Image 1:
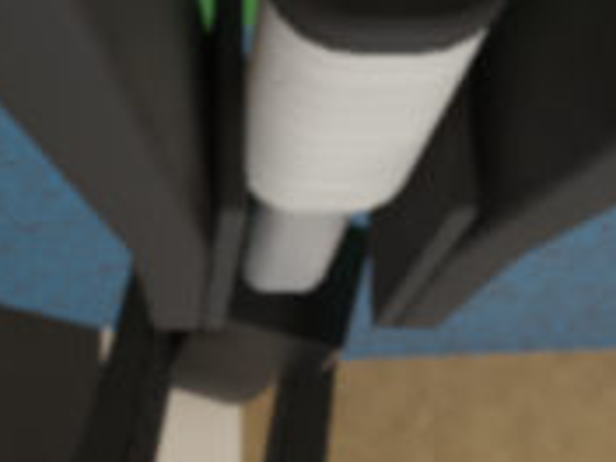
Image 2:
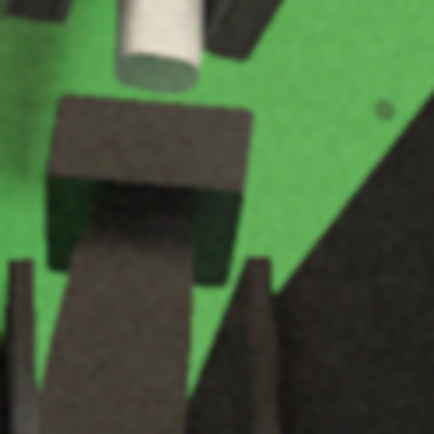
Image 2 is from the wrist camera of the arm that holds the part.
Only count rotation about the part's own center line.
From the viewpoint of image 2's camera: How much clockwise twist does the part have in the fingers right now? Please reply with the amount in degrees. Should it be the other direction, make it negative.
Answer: -4
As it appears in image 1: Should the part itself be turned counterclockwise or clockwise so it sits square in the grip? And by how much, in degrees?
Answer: Counterclockwise, 4°
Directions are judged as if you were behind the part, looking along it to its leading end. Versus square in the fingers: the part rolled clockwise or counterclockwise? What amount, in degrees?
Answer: Counterclockwise, 4°
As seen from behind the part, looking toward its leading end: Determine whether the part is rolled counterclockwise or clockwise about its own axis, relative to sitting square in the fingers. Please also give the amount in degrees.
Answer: Counterclockwise, 4°
